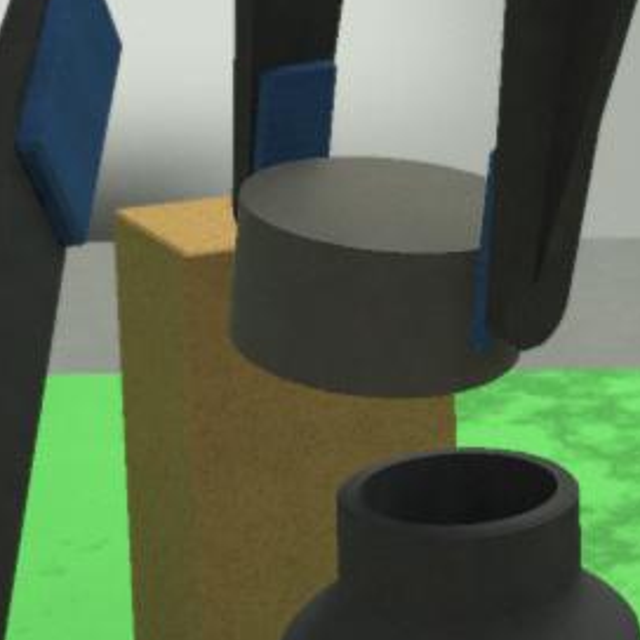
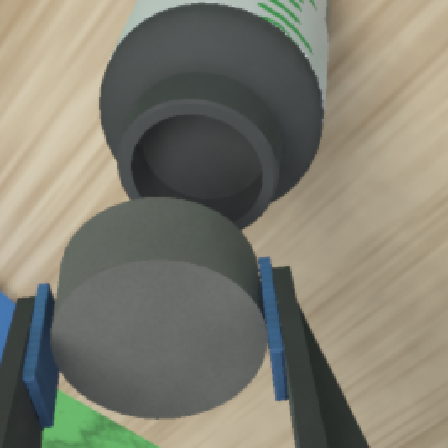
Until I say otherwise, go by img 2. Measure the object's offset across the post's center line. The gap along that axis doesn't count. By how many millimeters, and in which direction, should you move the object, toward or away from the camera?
10 mm toward the camera
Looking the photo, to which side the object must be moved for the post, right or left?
Right
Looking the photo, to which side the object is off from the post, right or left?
Left
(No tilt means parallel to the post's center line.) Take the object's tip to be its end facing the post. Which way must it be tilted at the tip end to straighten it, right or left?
right
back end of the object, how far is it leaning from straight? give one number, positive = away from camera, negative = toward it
-3°
